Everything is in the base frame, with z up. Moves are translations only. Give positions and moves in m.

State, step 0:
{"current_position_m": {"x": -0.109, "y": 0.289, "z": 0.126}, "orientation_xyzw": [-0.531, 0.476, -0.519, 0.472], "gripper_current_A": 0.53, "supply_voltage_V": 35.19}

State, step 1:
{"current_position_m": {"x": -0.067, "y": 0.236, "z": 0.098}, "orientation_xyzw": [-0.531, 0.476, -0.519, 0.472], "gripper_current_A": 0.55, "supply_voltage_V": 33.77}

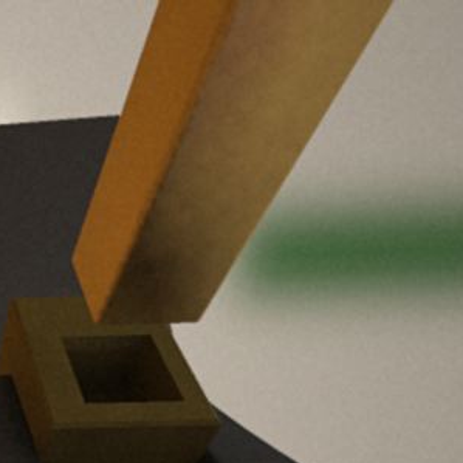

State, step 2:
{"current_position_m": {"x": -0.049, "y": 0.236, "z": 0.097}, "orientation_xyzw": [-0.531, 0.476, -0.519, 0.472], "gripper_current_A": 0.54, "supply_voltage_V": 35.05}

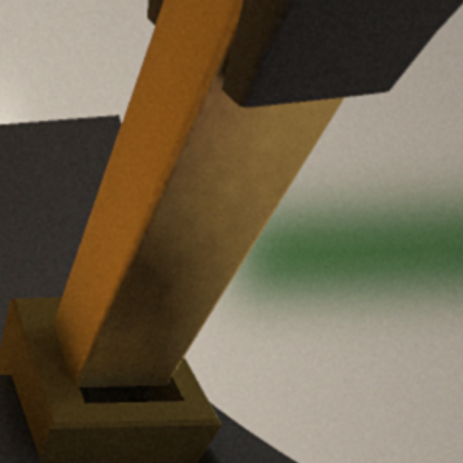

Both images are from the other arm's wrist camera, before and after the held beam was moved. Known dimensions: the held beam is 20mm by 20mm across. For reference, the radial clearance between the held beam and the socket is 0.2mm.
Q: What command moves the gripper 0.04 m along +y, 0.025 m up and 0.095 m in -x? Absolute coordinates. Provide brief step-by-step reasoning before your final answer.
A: Now at {"x": -0.049, "y": 0.236, "z": 0.097}
Move by {"x": -0.095, "y": 0.040, "z": 0.025}
x: -0.049 - 0.095 = -0.144
y: 0.236 + 0.040 = 0.276
z: 0.097 + 0.025 = 0.122
Answer: {"x": -0.144, "y": 0.276, "z": 0.122}
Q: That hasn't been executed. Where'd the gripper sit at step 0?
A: {"x": -0.109, "y": 0.289, "z": 0.126}
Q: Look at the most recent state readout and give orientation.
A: [-0.531, 0.476, -0.519, 0.472]
